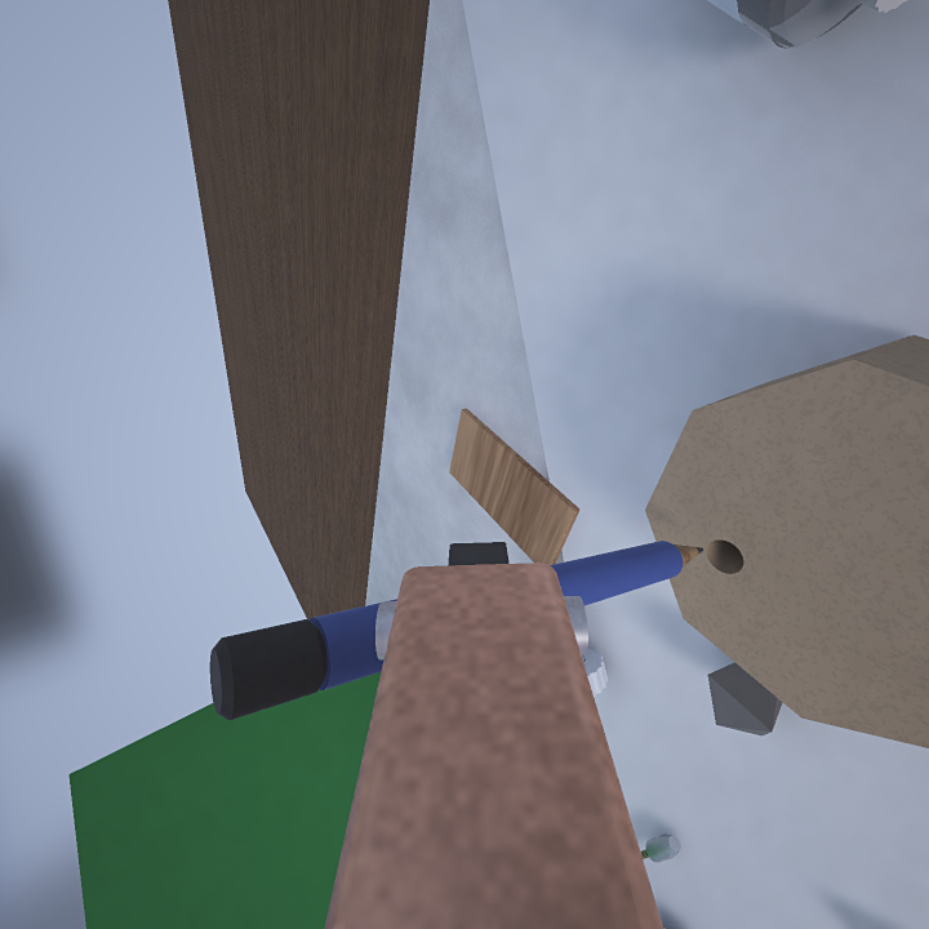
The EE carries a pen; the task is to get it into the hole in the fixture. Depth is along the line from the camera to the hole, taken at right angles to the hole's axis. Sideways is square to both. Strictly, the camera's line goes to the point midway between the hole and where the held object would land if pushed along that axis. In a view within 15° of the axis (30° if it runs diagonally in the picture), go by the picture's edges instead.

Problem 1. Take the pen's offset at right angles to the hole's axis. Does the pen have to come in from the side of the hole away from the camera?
Yes
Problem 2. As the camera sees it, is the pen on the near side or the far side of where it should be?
the far side
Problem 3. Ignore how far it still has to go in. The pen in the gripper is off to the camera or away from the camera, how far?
Away from the camera, 0.7 mm.
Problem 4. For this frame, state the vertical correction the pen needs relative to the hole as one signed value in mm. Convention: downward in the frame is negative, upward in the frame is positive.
-4.8 mm
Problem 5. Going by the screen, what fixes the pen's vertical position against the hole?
Bring it lower
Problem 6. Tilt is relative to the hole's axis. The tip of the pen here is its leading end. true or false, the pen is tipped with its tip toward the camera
false
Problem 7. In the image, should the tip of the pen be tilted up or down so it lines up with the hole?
up
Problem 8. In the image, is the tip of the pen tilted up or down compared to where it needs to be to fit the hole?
down
